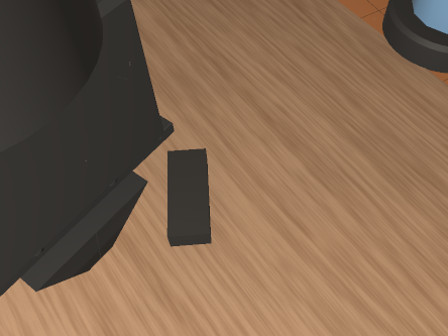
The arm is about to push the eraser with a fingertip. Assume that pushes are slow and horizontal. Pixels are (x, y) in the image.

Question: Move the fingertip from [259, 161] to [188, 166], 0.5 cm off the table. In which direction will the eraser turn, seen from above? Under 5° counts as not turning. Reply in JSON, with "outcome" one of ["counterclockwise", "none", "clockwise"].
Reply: {"outcome": "counterclockwise"}
